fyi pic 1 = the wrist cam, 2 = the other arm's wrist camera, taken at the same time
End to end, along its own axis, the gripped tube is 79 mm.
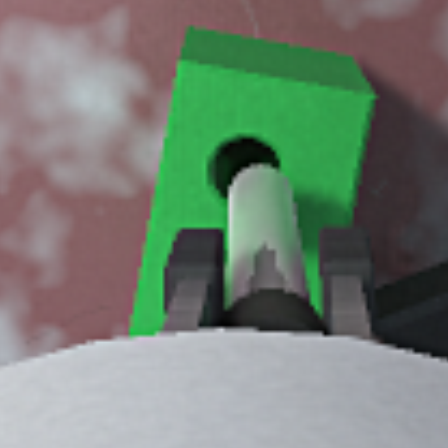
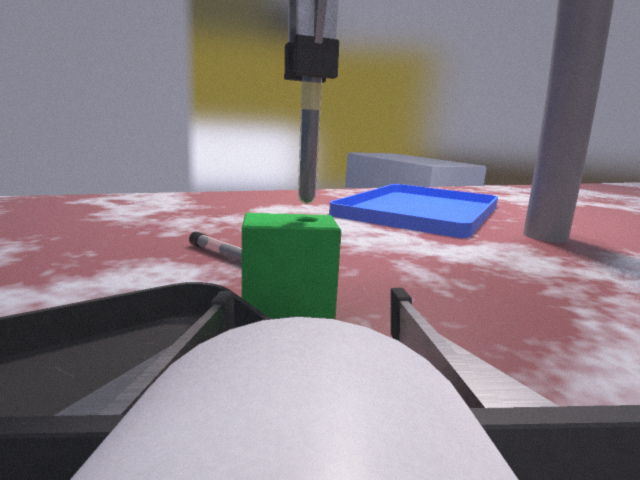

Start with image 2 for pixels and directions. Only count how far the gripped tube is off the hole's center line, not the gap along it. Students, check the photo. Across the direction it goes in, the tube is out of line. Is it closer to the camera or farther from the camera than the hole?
Closer
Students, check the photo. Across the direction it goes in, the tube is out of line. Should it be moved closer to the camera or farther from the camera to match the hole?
Farther
